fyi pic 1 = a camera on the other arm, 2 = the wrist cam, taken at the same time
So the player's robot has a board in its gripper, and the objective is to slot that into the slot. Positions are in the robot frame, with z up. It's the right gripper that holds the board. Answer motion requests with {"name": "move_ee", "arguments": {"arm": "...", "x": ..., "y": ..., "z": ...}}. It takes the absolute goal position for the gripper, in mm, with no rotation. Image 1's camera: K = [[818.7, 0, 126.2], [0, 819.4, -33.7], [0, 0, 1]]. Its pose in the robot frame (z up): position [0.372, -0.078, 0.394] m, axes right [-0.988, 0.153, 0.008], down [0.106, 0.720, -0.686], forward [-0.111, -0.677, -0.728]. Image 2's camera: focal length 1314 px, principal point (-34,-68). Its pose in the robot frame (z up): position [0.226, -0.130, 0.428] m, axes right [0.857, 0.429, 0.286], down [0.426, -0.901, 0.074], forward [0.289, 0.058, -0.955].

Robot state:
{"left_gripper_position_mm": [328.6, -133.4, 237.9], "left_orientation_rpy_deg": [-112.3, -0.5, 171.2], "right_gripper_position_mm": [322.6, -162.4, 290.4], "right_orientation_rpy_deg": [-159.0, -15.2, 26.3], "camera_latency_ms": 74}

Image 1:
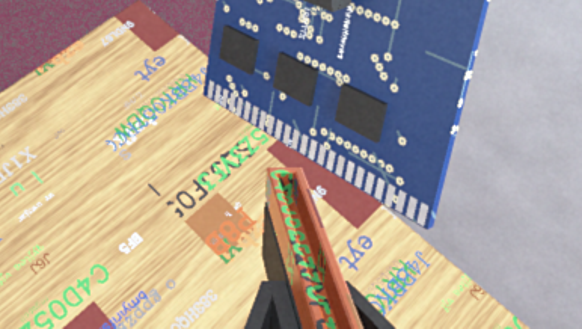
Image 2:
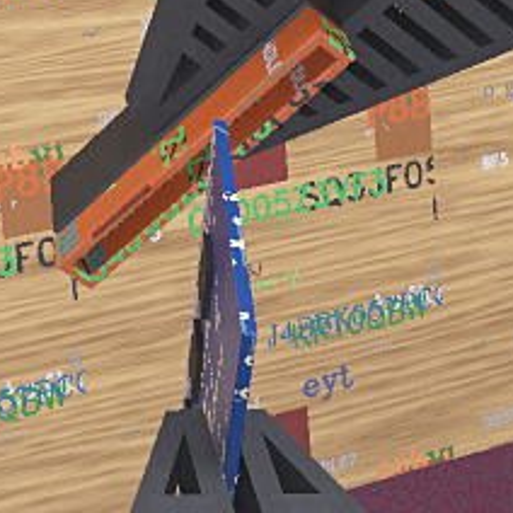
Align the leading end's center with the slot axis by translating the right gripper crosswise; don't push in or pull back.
{"name": "move_ee", "arguments": {"arm": "right", "x": 321.3, "y": -158.0, "z": 292.7}}
